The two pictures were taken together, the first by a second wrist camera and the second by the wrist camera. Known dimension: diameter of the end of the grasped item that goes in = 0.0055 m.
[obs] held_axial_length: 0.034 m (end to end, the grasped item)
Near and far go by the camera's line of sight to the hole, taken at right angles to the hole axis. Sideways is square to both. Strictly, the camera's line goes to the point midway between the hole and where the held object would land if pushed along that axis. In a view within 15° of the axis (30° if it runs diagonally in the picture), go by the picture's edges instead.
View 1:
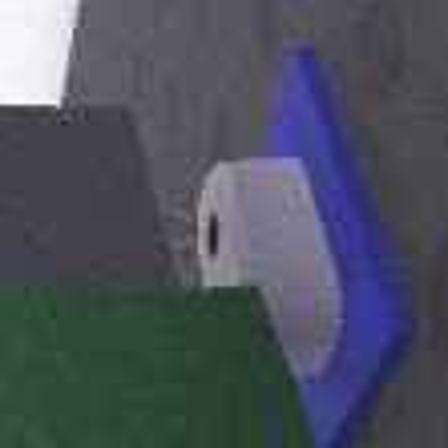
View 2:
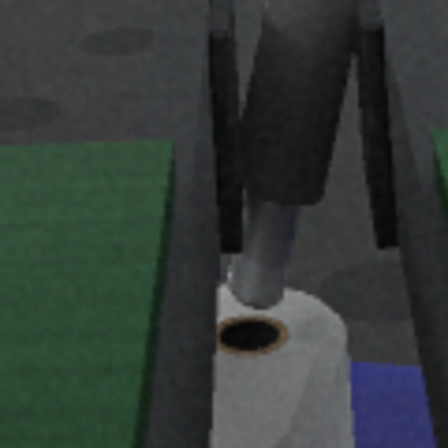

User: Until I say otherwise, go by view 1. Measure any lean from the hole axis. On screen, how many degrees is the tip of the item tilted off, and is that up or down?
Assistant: 13°, down

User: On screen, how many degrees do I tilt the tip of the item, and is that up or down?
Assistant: 13°, up

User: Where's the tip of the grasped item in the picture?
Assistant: [190, 233]

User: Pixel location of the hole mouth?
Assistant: [213, 235]

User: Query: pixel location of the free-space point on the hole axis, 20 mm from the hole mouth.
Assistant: [68, 237]

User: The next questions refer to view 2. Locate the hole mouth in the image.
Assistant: [249, 335]

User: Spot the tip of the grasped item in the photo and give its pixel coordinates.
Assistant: [252, 299]

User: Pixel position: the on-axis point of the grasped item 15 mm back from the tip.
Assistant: [285, 141]

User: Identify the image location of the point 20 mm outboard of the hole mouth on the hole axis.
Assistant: [235, 119]

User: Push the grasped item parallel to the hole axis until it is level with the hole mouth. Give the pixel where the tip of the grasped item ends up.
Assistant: [255, 335]

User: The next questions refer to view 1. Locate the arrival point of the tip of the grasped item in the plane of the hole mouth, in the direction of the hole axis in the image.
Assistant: [213, 232]

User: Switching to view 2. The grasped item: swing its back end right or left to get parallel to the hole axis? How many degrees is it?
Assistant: 16° left

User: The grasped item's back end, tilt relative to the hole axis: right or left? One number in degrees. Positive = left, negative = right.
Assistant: -16
